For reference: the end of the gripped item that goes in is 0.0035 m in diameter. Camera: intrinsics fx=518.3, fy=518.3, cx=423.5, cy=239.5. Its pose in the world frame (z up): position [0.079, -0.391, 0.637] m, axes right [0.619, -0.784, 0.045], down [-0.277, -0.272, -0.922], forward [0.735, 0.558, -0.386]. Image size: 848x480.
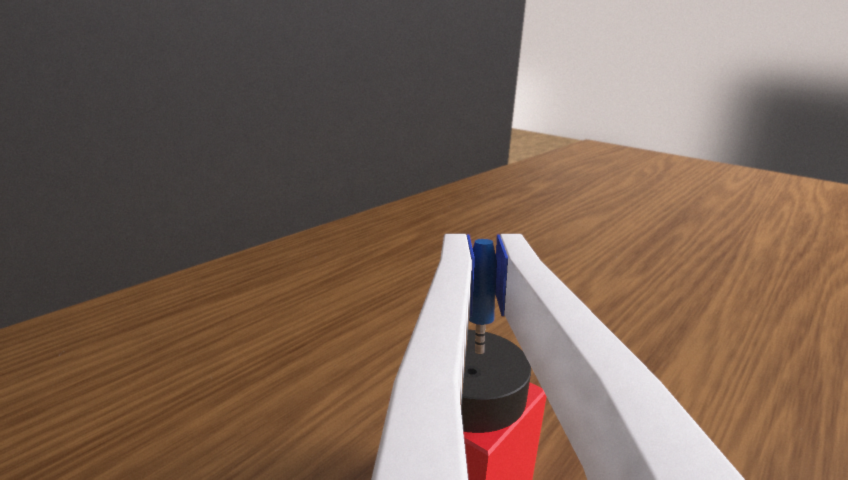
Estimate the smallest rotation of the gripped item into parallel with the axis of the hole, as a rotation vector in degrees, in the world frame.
[5, -2, 0]

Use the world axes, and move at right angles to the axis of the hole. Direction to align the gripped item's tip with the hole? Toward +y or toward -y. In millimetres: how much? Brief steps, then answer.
Move to the right ≈ -2.2 mm, along [0.49, -0.87, 0.00]
Move further from the camera ≈ 6.2 mm, along [0.87, 0.49, 0.00]
y: -2.2 × -0.87 + 6.2 × 0.49 = 5.0 mm
Answer: +y, 5.0 mm

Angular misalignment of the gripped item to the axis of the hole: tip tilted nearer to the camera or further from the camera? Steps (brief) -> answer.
If it were straight, the gripped item would be seen about 56° from end-on
It's seen about 60° from end-on
Its back end leans 60 - 56 = 4° further from the camera, so its tip points nearer to the camera
Answer: Nearer

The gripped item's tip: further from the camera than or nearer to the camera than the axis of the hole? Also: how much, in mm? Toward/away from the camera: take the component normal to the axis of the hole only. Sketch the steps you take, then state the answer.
Tip at (479, 352), hole at (471, 371)
Gap along the axis ≈ 13.2 mm
Pushed straight in, it lands at (476, 382)
Its miss has a component of 9.9 px nearer to the camera
Scale that way ≈ 1.61 px/mm
Offset = 9.9 / 1.61 = 6.1 mm
Answer: Nearer, 6.1 mm

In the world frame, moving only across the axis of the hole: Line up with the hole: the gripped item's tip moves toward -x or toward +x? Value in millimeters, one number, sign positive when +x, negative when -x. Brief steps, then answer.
Move to the right ≈ -2.2 mm, along [0.49, -0.87, 0.00]
Move further from the camera ≈ 6.2 mm, along [0.87, 0.49, 0.00]
x: -2.2 × 0.49 + 6.2 × 0.87 = 4.3 mm
Answer: 4.3

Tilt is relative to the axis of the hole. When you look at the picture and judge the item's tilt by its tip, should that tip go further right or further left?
The tip should go further left.

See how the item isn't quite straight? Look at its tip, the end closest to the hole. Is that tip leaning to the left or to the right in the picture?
Right

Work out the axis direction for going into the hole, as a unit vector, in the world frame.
[0.00, 0.00, -1.00]

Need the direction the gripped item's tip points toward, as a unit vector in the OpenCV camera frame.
[0.00, 0.95, 0.31]
